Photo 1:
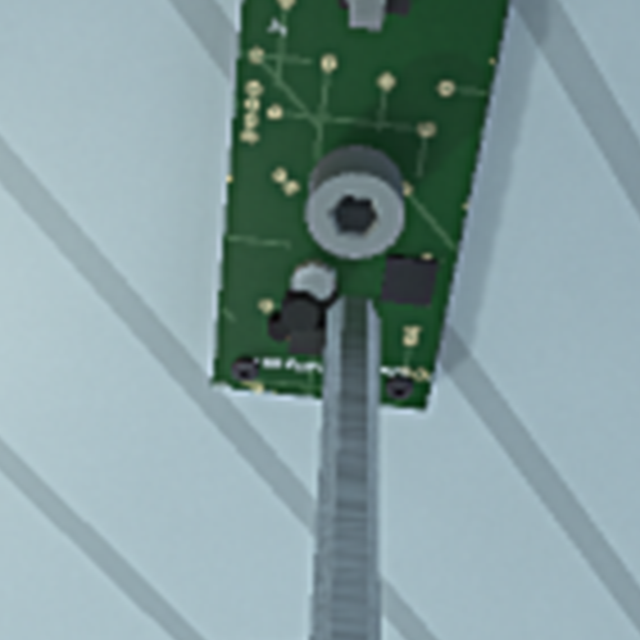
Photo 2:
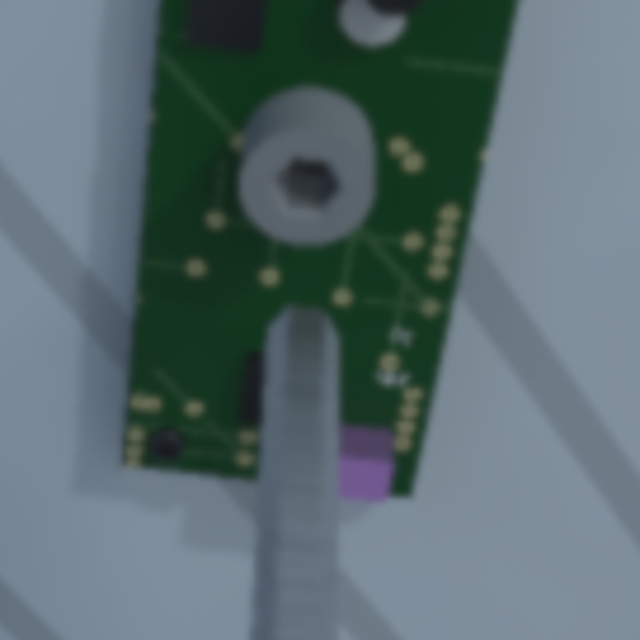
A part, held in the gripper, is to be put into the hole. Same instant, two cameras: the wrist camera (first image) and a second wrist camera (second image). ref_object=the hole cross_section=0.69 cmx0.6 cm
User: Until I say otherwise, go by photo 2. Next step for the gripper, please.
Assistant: It's lined up and straight, so guide it straight in.
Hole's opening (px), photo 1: (355, 216)
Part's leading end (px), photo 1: (352, 313)
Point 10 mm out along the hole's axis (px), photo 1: (354, 253)
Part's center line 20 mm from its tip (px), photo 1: (350, 414)
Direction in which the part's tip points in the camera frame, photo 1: [0.05, -0.53, 0.85]
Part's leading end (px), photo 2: (302, 329)
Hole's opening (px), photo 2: (306, 188)
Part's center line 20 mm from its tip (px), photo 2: (298, 477)
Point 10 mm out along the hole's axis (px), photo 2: (305, 241)
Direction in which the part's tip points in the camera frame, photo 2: [0.05, -0.55, 0.83]
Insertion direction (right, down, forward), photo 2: [0.05, -0.55, 0.83]
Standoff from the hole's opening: 24.4 mm
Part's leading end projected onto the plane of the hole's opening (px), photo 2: (306, 188)
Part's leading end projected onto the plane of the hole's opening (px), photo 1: (355, 216)
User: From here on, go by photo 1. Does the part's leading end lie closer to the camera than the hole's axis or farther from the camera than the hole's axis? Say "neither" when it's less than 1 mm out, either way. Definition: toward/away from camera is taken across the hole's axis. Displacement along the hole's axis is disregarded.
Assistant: neither
